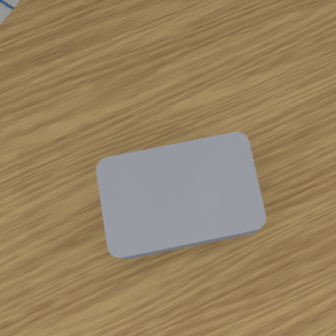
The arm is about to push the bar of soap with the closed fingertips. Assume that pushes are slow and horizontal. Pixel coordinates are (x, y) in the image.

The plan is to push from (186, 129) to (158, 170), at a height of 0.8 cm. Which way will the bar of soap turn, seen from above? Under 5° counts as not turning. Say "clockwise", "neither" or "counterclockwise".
counterclockwise
